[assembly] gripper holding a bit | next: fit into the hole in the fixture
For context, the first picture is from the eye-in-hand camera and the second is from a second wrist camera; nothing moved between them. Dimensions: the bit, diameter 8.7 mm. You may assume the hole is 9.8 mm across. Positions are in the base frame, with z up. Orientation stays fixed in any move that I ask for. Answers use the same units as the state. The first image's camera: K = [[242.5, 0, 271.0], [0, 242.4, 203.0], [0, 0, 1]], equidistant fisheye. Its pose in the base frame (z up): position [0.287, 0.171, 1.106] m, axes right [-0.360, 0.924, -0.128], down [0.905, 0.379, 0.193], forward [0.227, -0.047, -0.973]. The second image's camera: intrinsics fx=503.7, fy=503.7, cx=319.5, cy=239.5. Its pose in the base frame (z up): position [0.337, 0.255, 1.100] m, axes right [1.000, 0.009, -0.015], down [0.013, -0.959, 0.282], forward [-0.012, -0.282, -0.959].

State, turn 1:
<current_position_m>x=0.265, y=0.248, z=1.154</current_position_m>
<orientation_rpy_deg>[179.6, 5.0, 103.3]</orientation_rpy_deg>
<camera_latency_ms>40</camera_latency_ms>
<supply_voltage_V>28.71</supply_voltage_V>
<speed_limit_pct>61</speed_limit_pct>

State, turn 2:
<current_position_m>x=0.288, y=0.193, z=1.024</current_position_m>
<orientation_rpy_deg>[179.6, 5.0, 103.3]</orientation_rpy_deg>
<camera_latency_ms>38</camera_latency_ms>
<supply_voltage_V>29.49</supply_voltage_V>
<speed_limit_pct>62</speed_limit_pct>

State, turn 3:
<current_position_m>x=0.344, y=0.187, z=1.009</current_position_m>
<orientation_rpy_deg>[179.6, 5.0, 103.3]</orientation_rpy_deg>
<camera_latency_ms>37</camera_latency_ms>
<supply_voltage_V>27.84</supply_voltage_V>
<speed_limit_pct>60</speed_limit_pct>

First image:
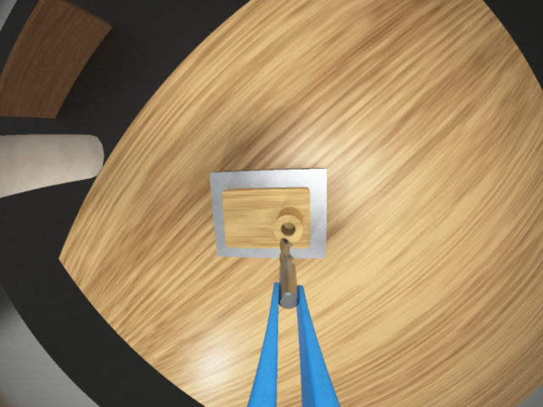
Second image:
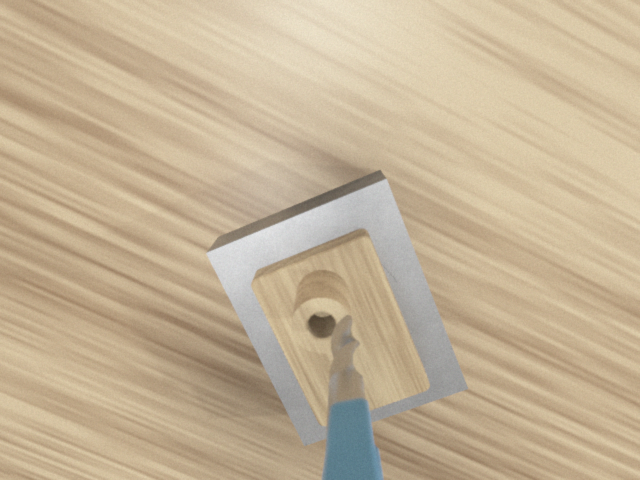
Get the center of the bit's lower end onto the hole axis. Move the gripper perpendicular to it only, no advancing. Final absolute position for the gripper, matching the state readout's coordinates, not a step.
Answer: x=0.336, y=0.185, z=1.009
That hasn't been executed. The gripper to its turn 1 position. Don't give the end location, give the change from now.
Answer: x=-0.079, y=0.061, z=0.145
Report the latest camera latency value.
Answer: 37 ms
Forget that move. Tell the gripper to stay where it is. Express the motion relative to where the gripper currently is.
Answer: x=0.000, y=0.000, z=0.000
